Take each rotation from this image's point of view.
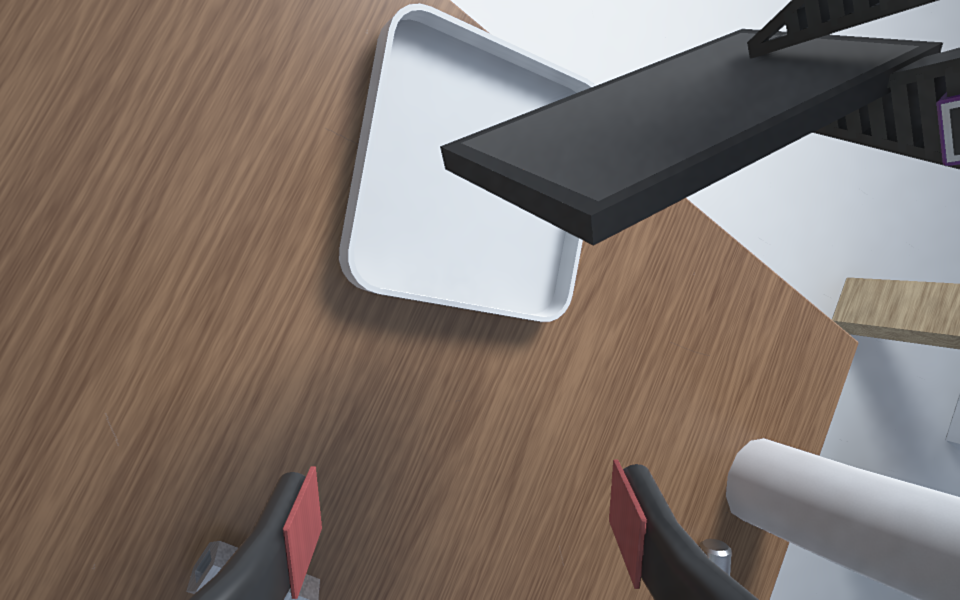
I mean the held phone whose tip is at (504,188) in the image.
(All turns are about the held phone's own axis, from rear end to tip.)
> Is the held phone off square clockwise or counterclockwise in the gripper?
clockwise

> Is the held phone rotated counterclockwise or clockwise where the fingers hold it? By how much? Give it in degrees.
clockwise, 20°
